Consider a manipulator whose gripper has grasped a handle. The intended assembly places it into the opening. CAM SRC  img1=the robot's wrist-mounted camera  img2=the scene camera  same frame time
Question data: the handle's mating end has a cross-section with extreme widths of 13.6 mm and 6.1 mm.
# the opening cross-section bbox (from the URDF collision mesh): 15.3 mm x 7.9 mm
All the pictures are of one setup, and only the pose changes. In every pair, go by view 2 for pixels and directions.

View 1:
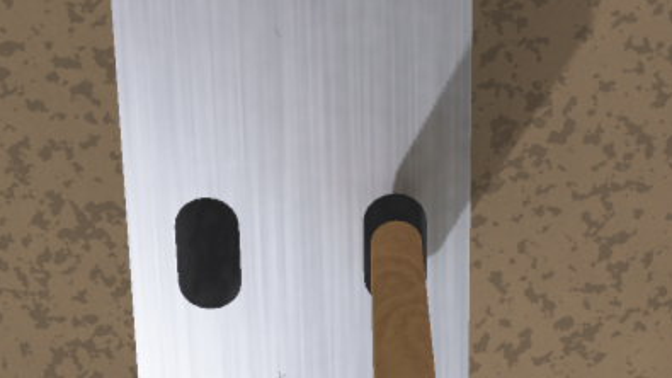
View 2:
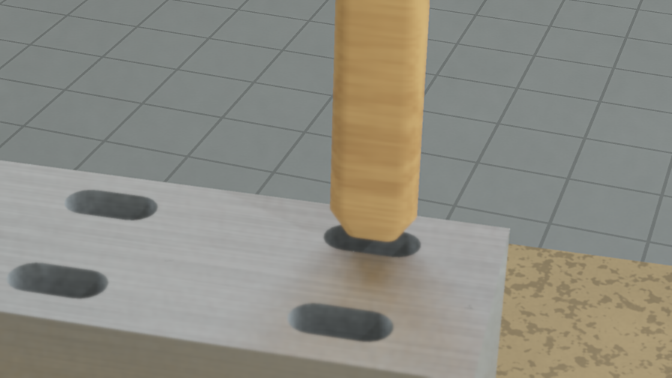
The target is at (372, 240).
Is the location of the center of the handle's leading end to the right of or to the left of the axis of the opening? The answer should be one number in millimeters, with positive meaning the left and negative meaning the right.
0.0
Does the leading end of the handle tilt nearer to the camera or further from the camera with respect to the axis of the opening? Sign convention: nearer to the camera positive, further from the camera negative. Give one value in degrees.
0.0
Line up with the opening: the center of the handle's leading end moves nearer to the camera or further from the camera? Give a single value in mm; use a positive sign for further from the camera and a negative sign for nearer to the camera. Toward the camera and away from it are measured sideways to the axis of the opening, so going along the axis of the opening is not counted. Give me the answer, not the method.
0.0

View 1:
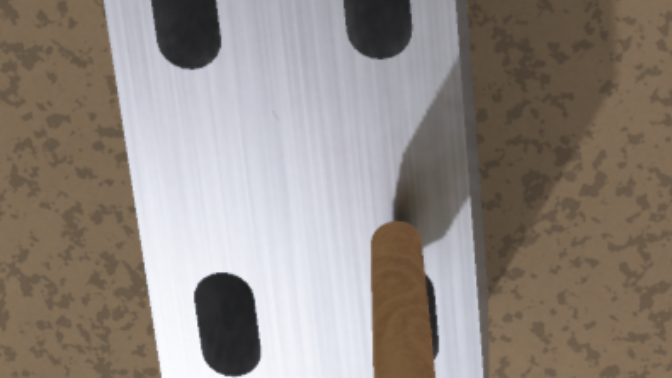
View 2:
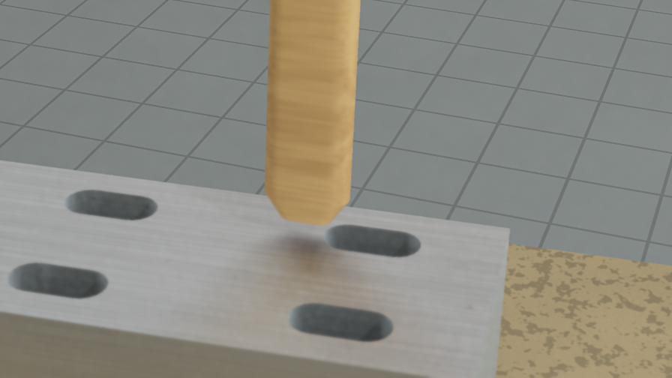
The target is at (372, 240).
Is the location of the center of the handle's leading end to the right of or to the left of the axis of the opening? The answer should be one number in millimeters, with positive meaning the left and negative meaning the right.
10.4
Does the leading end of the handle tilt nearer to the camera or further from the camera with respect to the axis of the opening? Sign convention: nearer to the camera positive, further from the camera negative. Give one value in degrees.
5.6
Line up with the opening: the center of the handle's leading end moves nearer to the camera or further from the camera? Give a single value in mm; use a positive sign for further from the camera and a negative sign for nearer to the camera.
-1.8

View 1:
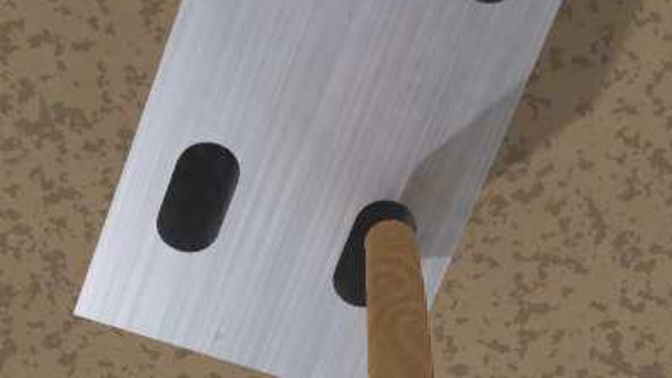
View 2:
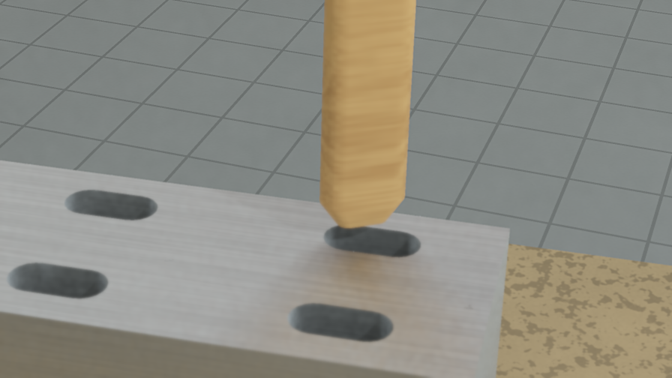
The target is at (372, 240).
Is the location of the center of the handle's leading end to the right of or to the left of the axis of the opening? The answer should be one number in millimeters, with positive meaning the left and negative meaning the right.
1.8
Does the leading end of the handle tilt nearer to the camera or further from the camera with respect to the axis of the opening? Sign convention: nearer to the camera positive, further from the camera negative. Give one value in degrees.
0.1
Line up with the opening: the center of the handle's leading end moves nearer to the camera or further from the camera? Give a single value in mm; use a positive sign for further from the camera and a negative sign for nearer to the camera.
-2.2
